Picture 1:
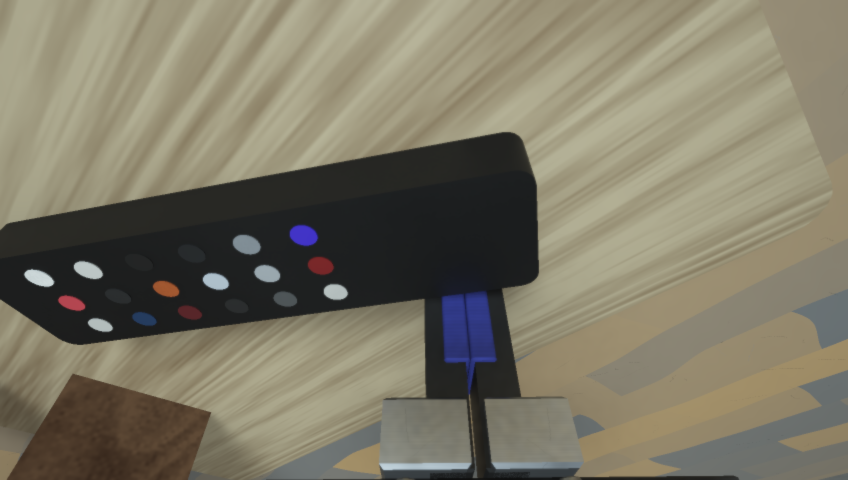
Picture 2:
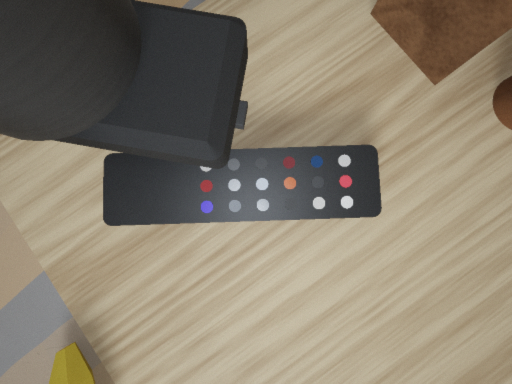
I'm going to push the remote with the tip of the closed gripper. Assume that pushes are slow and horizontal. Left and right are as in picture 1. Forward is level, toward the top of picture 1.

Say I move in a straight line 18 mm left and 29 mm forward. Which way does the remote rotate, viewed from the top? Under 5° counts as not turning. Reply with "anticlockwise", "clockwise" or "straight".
anticlockwise

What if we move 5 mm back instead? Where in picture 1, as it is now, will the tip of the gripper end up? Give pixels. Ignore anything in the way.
(459, 308)

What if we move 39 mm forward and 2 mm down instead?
(468, 205)

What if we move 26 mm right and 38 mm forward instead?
(561, 215)
